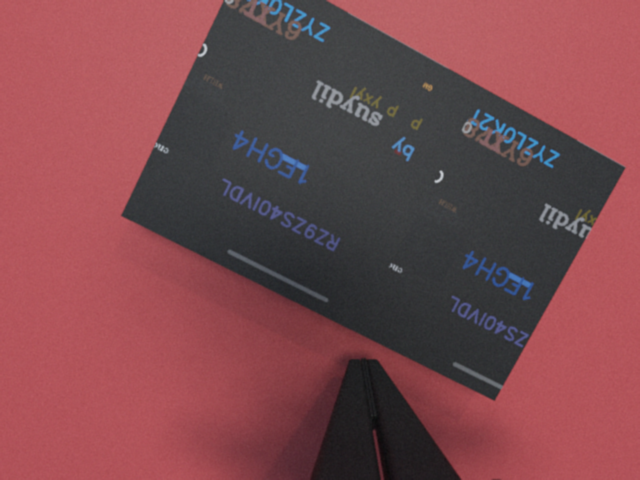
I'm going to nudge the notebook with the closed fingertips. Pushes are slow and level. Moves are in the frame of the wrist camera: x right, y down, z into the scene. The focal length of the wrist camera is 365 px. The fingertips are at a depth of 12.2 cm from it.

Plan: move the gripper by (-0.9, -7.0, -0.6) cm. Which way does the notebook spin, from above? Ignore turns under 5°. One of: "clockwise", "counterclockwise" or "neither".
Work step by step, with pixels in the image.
The push goes from (362, 364) to (337, 152).
In the image, it goes mostly up.
The center of mass is at (374, 192).
The push's line passes left of the center of mass.
Pushing up, left of the center of mass, turns it clockwise.
Answer: clockwise

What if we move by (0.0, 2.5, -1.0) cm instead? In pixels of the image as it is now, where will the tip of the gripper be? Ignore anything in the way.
(366, 455)
